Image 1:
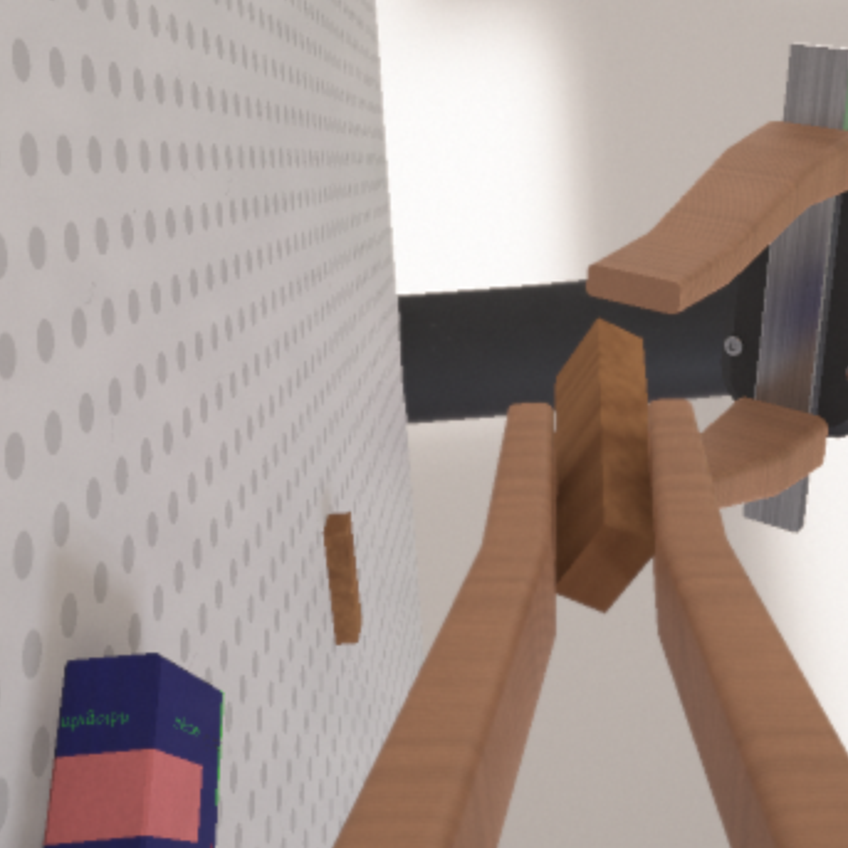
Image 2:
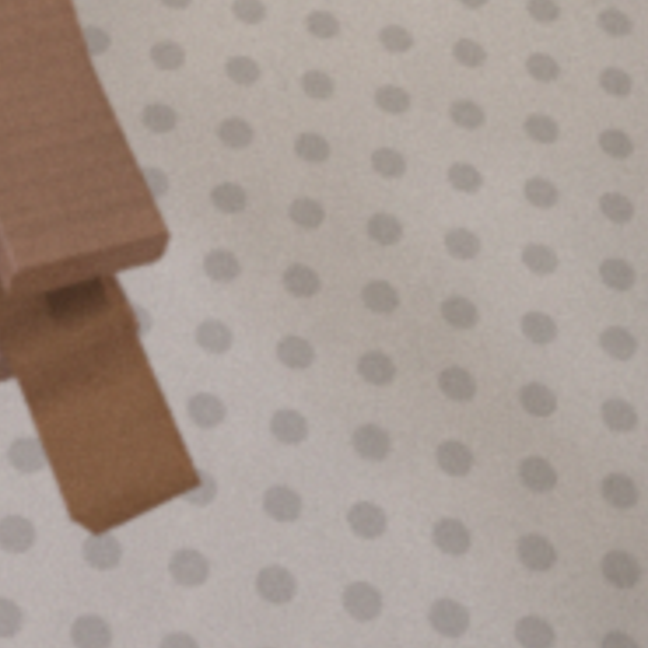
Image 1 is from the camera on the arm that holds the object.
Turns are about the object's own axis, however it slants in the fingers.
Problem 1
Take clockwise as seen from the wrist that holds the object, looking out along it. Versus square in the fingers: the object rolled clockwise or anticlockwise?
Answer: Clockwise
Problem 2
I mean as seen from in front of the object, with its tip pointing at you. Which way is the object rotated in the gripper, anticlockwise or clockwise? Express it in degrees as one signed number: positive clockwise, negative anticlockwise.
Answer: -32
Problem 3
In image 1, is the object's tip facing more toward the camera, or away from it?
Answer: Away
